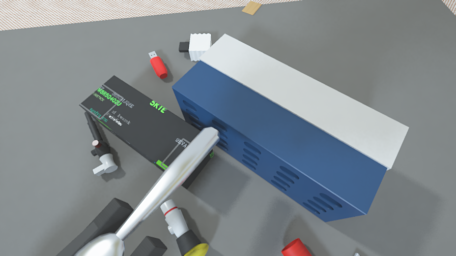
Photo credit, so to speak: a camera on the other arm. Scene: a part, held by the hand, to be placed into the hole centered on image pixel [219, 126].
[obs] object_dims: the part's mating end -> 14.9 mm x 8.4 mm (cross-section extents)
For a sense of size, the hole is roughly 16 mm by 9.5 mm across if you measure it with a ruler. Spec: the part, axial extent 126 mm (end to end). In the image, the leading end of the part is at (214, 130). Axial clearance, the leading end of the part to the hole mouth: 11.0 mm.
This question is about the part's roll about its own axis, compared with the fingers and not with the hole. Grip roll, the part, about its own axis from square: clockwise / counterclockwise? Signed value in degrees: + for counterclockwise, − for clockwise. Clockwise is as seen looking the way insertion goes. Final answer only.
-5
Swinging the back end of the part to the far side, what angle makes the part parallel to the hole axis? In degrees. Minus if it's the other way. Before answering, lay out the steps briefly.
If it were straight, the part would be seen about 72° from end-on
It's seen about 67° from end-on
Its back end leans 72 - 67 = 5° to the near side, so its leading end points to the far side
=> 5
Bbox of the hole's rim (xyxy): [211, 119, 227, 132]
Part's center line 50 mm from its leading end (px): (165, 185)
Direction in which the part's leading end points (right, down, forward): [0.58, -0.68, 0.44]
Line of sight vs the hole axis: 71 degrees
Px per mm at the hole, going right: 1.2
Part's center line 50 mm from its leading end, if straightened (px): (166, 186)
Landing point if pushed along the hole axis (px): (224, 119)
